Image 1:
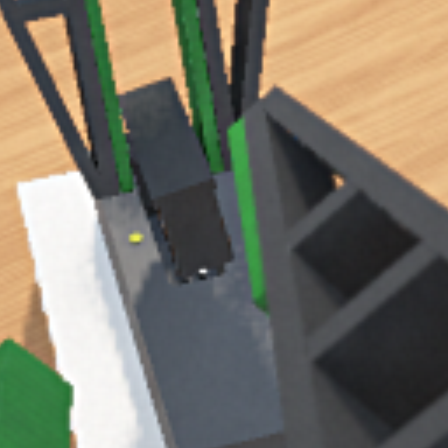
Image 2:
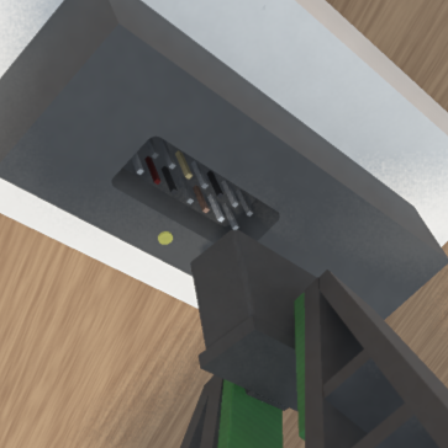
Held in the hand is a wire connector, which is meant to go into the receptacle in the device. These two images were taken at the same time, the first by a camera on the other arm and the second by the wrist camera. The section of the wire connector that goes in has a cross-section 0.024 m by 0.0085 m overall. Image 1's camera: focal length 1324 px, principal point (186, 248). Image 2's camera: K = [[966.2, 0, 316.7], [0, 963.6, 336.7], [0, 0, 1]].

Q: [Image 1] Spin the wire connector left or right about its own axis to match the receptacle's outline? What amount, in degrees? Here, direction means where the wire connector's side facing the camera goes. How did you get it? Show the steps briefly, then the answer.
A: Across its leading end, its midline runs from (163, 228) to (216, 210)
Matched to the receptacle, that would run from (163, 228) to (216, 210)
So it's rolled about 0°
Final answer: 0°
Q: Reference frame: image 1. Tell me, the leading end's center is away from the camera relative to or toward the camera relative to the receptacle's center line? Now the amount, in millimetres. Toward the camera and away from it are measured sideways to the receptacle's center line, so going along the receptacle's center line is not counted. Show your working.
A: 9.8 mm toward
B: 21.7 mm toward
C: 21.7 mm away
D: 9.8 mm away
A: Image 1: leading end at (189, 219), receptacle at (180, 229)
Image 2: leading end at (273, 280), receptacle at (200, 200)
Let g be the gap along the axis, d the offset away from image 1's camera, and s the offset to the right in image 1
s ≈ 1.6 mm
In image 1 it looks 1.4 mm out along the axis: 0.74 g + 0.67 d = 1.4
In image 2 it looks 13.7 mm out along the axis: 0.66 g - 0.71 d - 0.24 s = 13.7
Solving: g = 10.8 mm, d = -9.8 mm
Final answer: A
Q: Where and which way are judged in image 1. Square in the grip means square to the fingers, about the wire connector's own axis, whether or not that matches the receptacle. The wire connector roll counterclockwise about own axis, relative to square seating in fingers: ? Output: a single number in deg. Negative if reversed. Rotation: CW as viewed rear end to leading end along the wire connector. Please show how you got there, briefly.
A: Across its leading end, its midline runs from (163, 228) to (216, 210)
Square in the fingers, that would run from (163, 228) to (216, 210)
So it's rolled about 0°
Final answer: 0
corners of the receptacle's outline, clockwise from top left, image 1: (136, 188), (189, 177), (227, 274), (170, 287)
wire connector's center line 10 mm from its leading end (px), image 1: (173, 171)
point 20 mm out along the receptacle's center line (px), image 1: (170, 132)
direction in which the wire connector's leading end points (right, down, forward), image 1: [0.23, 0.70, 0.68]
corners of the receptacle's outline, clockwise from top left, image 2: (153, 133), (283, 215), (240, 258), (107, 183)
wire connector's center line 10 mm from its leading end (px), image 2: (287, 338)
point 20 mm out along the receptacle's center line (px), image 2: (244, 300)
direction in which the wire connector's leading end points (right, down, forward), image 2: [-0.21, -0.79, 0.58]
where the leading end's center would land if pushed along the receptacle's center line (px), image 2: (249, 230)
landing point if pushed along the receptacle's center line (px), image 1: (194, 270)
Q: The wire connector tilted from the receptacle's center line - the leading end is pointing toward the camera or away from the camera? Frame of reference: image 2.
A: toward
